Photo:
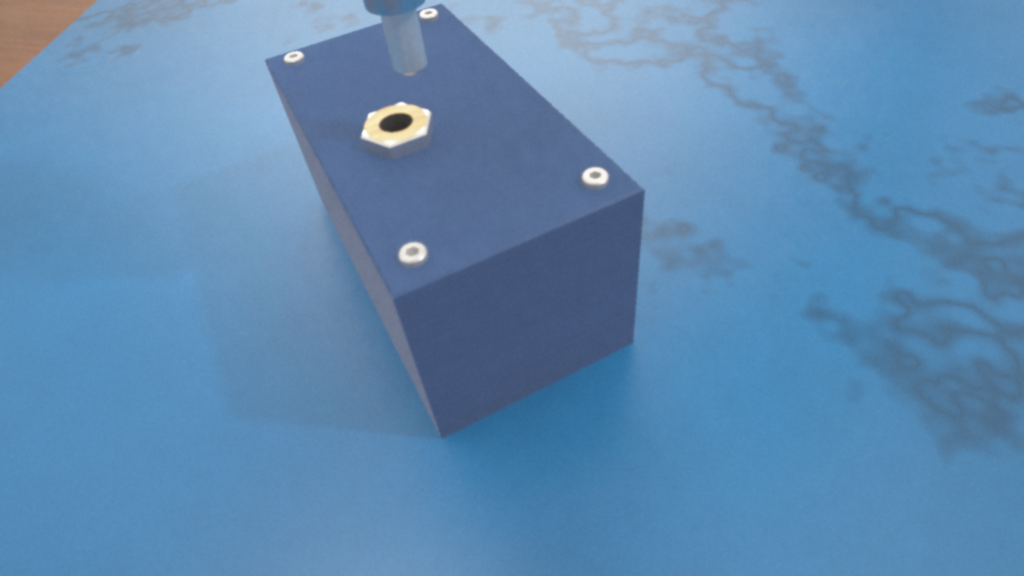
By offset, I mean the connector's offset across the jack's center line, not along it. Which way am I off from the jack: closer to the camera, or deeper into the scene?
Closer to the camera.
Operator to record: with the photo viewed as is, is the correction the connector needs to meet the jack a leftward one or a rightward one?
Leftward
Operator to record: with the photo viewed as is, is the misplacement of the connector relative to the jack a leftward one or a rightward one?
Rightward
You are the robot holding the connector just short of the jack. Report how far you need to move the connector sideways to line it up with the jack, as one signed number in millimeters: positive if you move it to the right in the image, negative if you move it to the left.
-4.6 mm
